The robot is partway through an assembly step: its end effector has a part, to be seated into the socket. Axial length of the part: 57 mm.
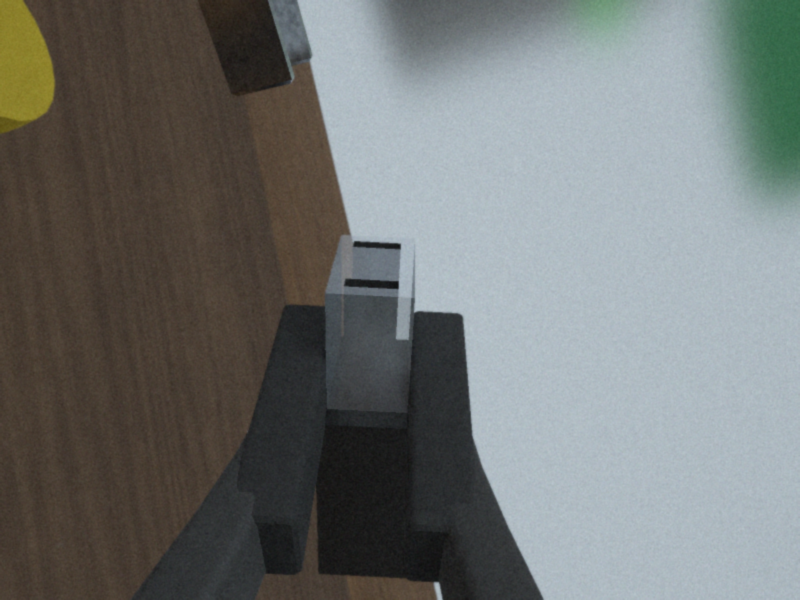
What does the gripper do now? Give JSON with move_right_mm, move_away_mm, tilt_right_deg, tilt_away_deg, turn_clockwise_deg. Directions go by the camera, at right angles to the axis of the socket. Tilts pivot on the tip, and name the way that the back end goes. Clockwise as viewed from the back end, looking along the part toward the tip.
{"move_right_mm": 11.7, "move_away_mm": 6.3, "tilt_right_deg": 16, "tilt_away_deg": 0, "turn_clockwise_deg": 0}
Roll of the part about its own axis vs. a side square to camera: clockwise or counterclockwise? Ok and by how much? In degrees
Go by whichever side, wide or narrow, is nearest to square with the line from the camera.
14.0° clockwise
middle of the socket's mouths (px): [374, 263]
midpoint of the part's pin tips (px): [276, 76]
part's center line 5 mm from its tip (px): [261, 27]
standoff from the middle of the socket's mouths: 25.2 mm
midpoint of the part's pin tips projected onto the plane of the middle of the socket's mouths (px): [286, 283]
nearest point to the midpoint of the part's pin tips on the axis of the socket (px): [380, 72]
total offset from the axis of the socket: 13.3 mm
